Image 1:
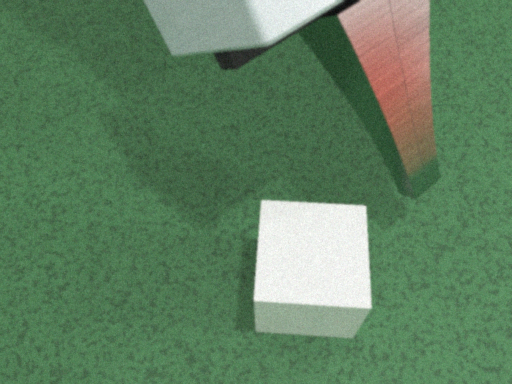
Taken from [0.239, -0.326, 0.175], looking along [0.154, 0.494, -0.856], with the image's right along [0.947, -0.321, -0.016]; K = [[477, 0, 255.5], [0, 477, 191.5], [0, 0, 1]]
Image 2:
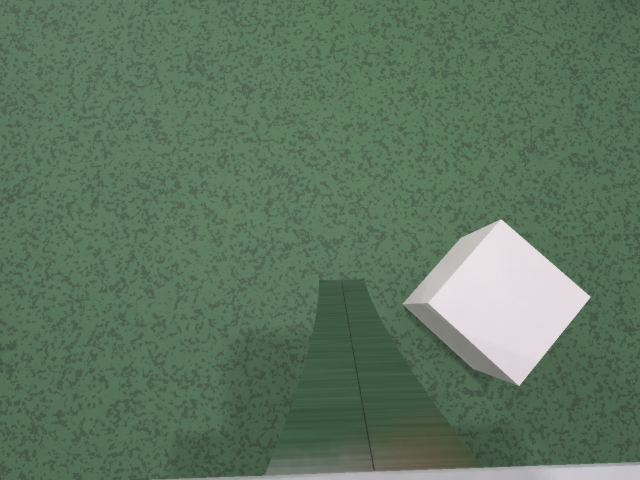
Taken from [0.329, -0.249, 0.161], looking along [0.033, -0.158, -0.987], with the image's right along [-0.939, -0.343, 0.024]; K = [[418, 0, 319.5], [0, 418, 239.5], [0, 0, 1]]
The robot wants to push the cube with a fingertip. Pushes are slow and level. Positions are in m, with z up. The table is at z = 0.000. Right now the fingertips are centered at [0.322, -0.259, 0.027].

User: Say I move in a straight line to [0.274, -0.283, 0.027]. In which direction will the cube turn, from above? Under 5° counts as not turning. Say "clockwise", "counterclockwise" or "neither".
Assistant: clockwise

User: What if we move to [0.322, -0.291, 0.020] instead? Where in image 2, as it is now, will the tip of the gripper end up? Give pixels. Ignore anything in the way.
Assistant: [371, 198]

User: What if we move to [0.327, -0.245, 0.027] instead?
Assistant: [310, 322]

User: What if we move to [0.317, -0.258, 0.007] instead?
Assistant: [350, 296]
